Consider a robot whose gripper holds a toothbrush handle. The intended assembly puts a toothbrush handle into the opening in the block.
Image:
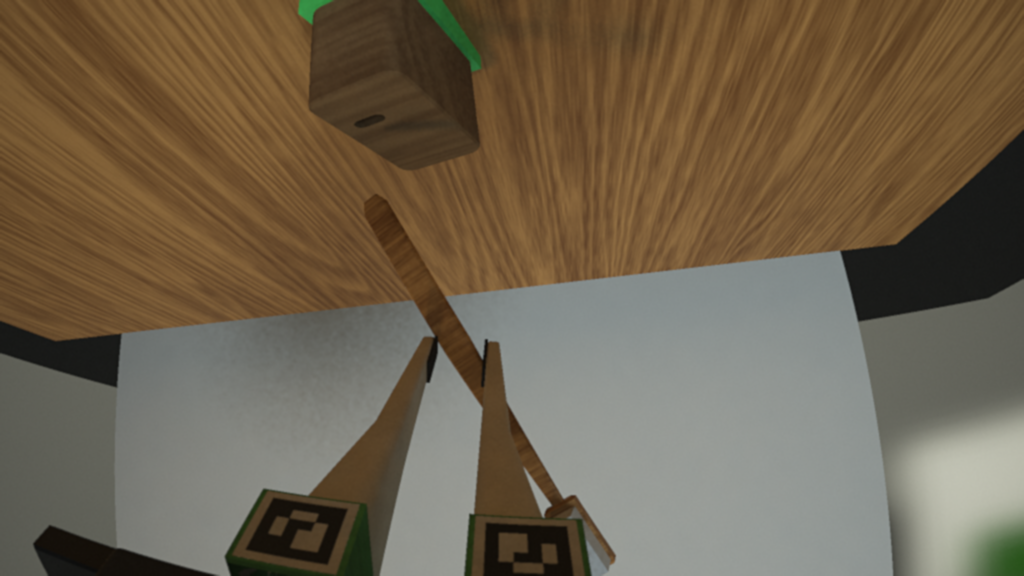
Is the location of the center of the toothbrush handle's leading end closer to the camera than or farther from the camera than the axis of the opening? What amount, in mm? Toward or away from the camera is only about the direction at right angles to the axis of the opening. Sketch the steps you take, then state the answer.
Leading end at [370, 199], opening at [369, 121]
Gap along the axis ≈ 28.9 mm
Pushed straight in, it lands at [367, 123]
Its miss has a component of 2.6 px farther from the camera
Scale that way ≈ 1.38 px/mm
Offset = 2.6 / 1.38 = 1.9 mm
=> 1.9 mm farther
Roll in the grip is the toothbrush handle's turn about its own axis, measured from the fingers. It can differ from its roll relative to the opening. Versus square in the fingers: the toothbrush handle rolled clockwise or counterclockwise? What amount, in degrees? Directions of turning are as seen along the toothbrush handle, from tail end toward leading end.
19° counterclockwise
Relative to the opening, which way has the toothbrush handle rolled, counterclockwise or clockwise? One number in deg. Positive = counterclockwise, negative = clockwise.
-4
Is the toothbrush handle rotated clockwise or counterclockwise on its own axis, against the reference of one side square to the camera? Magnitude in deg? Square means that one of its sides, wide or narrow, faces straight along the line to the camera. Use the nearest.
18° counterclockwise
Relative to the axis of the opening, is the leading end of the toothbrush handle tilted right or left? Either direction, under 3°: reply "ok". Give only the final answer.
left
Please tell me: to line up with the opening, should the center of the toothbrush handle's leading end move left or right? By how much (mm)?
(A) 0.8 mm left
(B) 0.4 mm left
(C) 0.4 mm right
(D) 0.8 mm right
D
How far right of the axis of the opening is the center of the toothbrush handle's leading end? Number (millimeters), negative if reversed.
-0.8
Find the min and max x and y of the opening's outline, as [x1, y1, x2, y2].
[354, 114, 385, 127]
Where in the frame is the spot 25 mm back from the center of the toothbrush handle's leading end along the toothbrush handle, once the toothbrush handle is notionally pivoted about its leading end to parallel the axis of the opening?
[375, 271]
